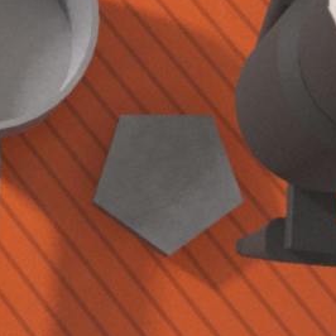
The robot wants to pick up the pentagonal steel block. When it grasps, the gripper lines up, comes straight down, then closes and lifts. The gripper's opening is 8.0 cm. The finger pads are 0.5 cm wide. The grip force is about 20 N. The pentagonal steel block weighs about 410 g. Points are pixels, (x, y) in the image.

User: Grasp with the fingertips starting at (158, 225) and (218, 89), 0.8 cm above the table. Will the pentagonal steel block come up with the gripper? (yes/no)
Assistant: no
